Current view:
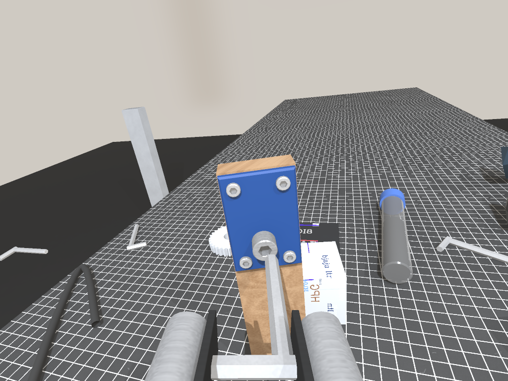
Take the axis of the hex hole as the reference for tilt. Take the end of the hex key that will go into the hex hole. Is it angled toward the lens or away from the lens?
Away from the lens

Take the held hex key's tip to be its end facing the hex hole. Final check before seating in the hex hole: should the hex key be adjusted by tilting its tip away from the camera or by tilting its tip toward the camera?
It should be adjusted by tilting its tip 7° toward the camera.

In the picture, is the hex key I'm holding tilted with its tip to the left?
No

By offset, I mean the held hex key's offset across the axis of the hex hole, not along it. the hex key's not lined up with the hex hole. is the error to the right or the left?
to the right

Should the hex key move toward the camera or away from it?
toward
